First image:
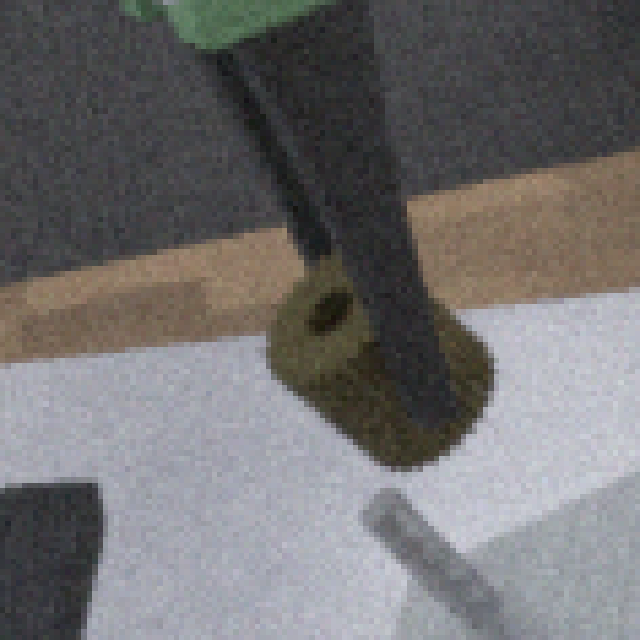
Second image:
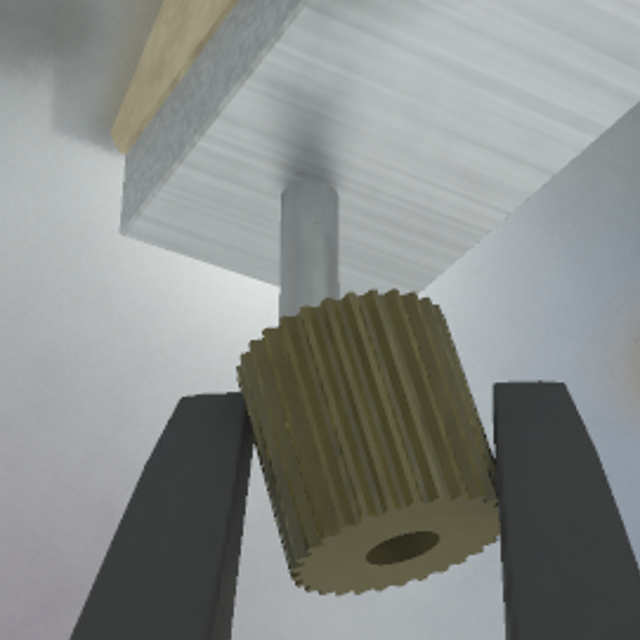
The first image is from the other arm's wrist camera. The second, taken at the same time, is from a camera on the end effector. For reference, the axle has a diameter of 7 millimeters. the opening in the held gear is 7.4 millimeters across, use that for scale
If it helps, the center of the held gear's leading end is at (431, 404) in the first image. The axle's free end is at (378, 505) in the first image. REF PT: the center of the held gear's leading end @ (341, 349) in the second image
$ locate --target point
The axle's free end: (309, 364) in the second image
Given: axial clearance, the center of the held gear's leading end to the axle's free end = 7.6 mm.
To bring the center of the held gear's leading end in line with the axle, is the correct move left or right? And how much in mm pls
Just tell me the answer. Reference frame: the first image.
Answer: Left, 15 mm
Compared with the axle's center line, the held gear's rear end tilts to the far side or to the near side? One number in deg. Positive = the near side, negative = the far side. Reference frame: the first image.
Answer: 15
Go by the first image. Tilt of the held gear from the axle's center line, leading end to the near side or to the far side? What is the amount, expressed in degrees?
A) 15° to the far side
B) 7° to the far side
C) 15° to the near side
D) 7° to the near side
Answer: A
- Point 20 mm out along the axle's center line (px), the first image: (284, 410)
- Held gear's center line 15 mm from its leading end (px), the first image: (364, 344)
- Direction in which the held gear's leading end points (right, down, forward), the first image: [0.61, 0.48, 0.63]
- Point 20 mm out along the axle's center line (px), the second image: (308, 524)
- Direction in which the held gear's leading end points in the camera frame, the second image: [-0.26, -0.87, 0.41]
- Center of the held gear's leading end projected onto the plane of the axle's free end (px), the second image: (340, 288)
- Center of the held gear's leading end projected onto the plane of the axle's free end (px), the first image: (465, 441)
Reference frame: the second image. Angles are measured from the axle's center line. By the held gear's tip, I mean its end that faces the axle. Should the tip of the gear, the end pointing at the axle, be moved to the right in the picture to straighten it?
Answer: Yes
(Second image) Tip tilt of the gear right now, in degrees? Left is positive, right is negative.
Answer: +15°
